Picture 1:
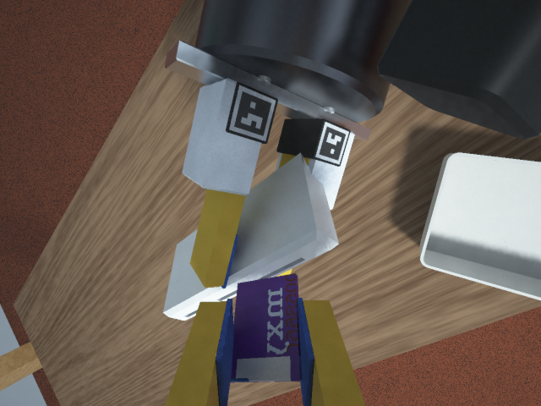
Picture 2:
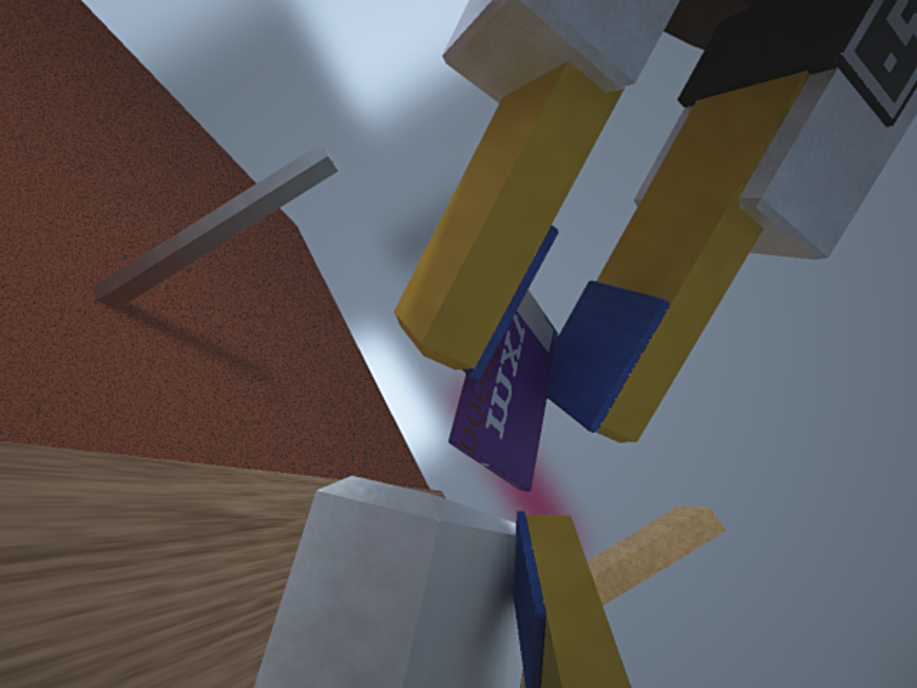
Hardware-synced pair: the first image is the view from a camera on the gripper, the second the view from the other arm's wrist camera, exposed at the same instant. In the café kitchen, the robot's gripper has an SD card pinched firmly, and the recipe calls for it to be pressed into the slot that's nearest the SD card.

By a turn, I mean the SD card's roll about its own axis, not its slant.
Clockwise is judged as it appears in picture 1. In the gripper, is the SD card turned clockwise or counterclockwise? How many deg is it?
26.8 deg counterclockwise
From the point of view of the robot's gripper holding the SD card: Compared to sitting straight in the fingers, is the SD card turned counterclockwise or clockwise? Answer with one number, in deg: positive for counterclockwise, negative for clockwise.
26.8
